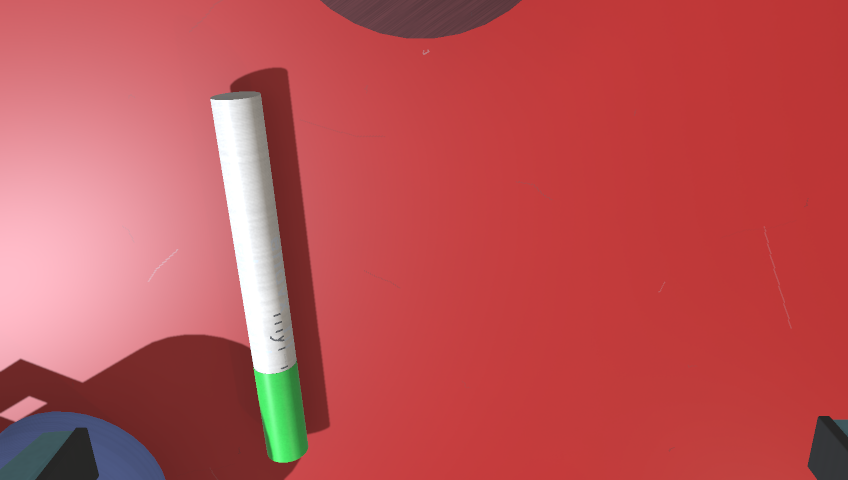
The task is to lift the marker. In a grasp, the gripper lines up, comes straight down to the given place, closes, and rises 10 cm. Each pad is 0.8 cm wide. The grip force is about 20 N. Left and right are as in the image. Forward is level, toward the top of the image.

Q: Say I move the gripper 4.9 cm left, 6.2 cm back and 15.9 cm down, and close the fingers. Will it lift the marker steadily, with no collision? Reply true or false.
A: true

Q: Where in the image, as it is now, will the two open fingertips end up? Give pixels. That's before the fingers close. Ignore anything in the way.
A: (188, 308) and (426, 303)

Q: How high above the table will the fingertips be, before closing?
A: 0.3 cm
